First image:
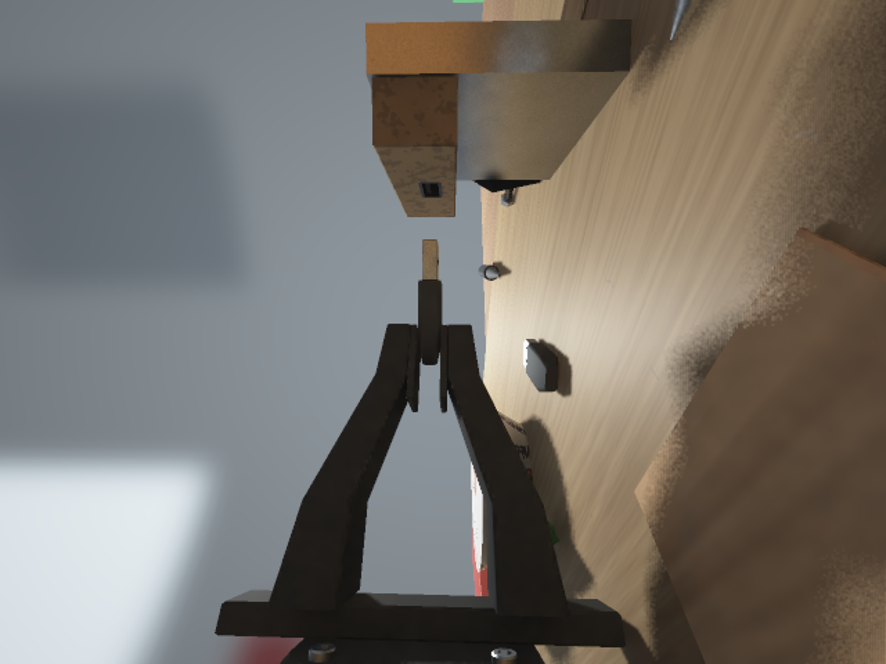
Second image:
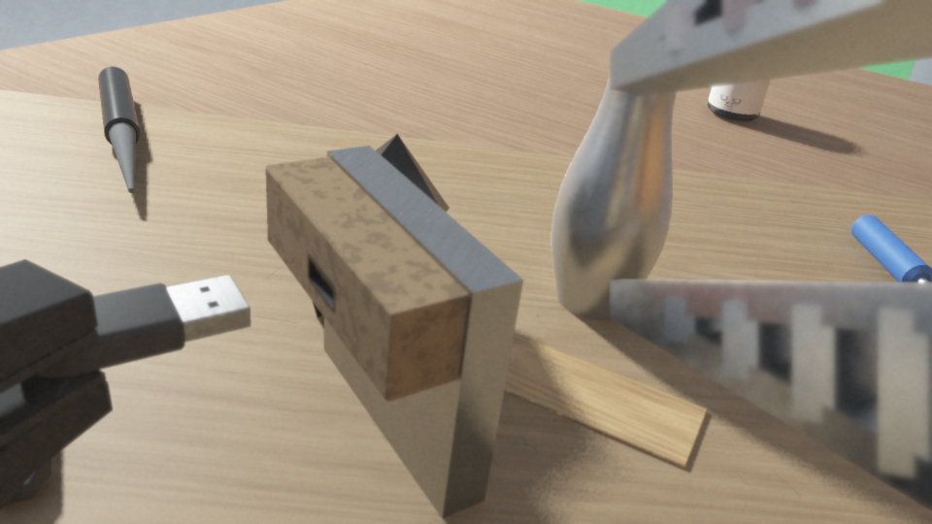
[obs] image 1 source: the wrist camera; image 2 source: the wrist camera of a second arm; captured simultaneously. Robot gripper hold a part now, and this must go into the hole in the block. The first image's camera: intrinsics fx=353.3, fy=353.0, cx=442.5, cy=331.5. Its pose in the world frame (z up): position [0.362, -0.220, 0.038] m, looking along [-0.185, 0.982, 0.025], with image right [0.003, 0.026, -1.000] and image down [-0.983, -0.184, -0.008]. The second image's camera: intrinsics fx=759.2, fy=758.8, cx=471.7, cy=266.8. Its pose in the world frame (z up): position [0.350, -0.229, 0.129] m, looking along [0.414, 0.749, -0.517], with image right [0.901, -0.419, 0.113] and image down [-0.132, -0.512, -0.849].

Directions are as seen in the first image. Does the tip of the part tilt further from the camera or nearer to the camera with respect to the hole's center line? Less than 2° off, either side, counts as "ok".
ok
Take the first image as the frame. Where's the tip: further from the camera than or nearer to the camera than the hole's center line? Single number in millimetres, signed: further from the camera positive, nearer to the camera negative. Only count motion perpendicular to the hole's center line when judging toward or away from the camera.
0.1
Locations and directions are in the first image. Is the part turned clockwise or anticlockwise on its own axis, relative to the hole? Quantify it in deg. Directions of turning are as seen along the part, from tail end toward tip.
0°
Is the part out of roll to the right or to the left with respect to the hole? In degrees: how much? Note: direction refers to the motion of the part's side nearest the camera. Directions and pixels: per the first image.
0°
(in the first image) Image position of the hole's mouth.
x=431, y=190
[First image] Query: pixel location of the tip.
x=430, y=243
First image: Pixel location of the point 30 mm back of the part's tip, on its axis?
x=430, y=339
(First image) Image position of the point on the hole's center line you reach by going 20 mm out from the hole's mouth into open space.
x=430, y=255
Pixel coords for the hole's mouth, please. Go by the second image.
x=321, y=282
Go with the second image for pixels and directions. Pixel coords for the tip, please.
x=240, y=300
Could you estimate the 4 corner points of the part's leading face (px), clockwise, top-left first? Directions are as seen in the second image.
x=230, y=274, x=250, y=307, x=251, y=327, x=231, y=293
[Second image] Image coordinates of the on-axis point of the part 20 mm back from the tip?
x=126, y=325
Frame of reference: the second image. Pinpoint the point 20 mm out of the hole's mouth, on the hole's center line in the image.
x=219, y=304
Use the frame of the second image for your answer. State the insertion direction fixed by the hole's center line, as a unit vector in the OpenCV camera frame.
[0.84, -0.20, 0.51]
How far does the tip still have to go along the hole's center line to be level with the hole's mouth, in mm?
16.1 mm
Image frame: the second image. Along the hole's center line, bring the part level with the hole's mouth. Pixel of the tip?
x=320, y=282
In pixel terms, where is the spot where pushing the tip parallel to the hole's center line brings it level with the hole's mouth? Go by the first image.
x=431, y=190
